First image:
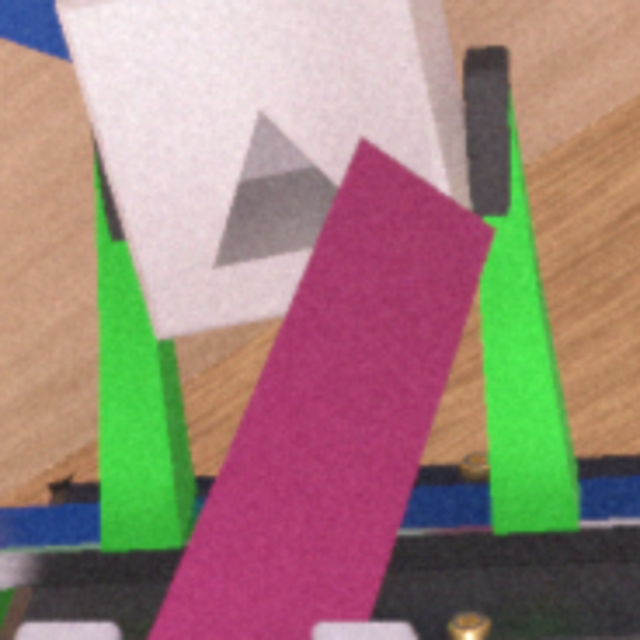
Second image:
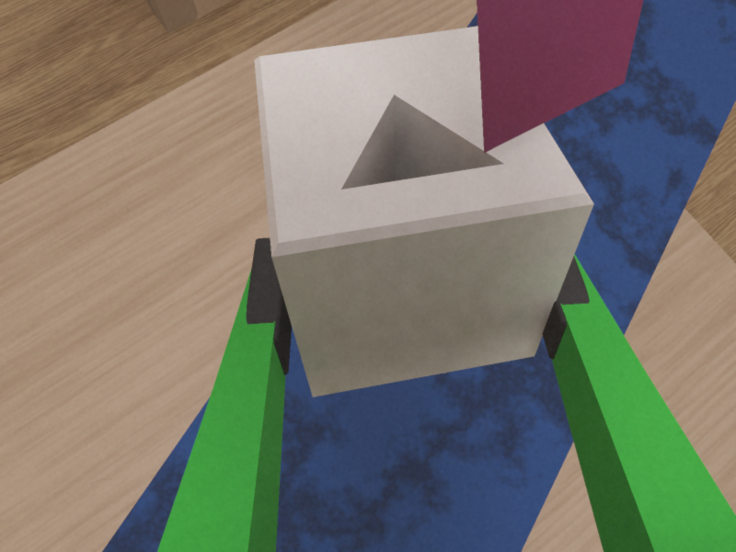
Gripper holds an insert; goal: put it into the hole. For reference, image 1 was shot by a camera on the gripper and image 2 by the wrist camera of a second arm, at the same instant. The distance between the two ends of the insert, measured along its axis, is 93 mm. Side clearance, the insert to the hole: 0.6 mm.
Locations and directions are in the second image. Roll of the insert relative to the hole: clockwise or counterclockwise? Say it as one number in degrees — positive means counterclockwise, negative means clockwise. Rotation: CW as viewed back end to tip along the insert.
13
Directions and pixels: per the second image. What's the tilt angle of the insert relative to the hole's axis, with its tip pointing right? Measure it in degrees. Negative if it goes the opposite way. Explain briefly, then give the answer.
Tip at x=528, y=98
10 mm back along its center line: x=531, y=22
If it were straight, that would be at x=546, y=13
The difference has a component of 14.3 px left
At about 10.1 px/mm, that's 14.3 / 10.1 = 1.4 mm
Its back end leans asin(1.4 / 10) = 8° that way, so its tip points right
=> 8
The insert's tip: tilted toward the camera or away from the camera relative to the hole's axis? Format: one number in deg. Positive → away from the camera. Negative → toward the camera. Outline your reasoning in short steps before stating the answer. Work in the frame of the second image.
If it were straight, the insert would be seen about 57° from end-on
It's seen about 47° from end-on
Its back end leans 57 - 47 = 10° toward the camera, so its tip points away from the camera
=> 10
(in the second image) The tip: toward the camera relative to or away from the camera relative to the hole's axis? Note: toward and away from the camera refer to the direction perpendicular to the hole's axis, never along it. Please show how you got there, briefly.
The second image: tip at x=528, y=98, hole at x=412, y=146
The first image: tip at x=404, y=210, hole at x=285, y=204
Let g be the gap along the axis, d the offset away from the second image's camera, and s the offset to the right in the second image
s ≈ 13.0 mm
In the second image it looks 5.5 mm out along the axis: 0.78 g + 0.62 d - 0.08 s = 5.5
In the first image it looks -1.9 mm out along the axis: 0.41 g - 0.91 d - 0.06 s = -1.9
Solving: g = 5.5 mm, d = 3.7 mm
=> away
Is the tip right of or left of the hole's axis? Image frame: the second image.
right
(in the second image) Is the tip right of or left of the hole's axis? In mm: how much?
right, 13.0 mm
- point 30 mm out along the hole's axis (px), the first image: x=261, y=328
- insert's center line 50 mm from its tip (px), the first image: x=296, y=495
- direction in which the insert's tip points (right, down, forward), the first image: [0.26, -0.67, 0.69]
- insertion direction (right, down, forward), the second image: [0.05, 0.61, 0.79]
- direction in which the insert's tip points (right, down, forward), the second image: [0.21, 0.49, 0.84]
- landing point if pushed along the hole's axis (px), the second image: x=520, y=135
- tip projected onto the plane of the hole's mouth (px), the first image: x=406, y=189
